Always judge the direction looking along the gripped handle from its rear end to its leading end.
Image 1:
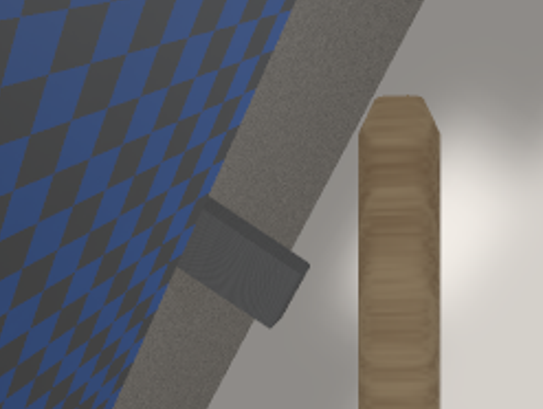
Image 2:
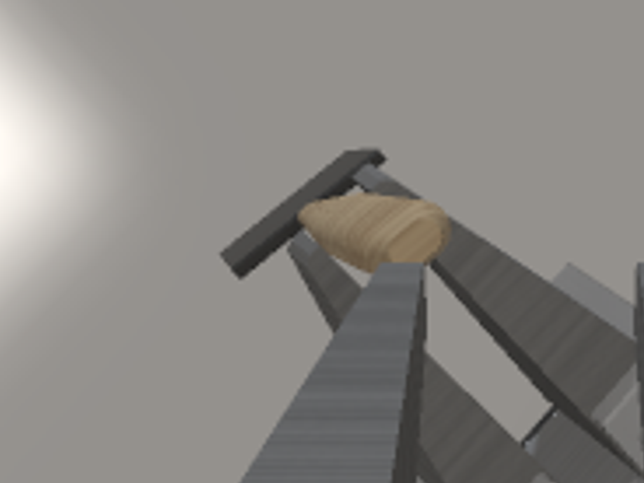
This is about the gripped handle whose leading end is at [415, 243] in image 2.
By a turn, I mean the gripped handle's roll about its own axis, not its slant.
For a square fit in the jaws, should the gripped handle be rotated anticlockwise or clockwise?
Clockwise
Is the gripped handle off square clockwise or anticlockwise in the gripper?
Anticlockwise
